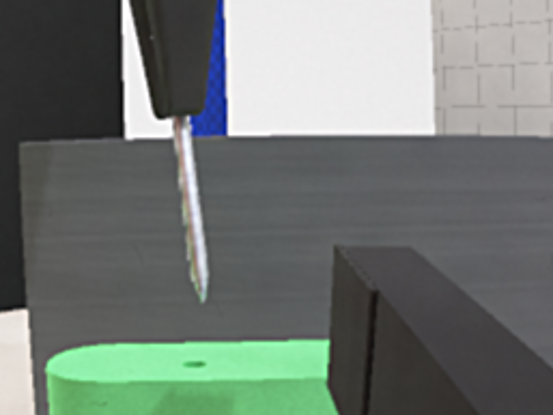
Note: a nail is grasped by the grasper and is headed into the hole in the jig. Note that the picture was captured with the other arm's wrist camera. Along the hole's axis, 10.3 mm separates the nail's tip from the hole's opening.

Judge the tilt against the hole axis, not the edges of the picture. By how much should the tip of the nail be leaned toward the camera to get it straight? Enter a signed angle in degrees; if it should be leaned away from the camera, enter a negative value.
-20°
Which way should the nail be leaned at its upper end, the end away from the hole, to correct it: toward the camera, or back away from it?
Toward the camera
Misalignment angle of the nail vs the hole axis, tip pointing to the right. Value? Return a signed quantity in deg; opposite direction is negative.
6
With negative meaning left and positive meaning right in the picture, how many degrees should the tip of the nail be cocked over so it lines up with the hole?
-6°
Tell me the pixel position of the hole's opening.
(194, 364)
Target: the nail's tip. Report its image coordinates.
(203, 301)
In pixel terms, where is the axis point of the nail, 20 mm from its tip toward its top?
(188, 189)
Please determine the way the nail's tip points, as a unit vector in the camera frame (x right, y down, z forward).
[0.12, 0.97, -0.20]
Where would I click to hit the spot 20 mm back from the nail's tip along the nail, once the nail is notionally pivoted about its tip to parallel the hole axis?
(200, 183)
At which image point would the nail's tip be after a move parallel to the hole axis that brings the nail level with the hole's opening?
(204, 360)
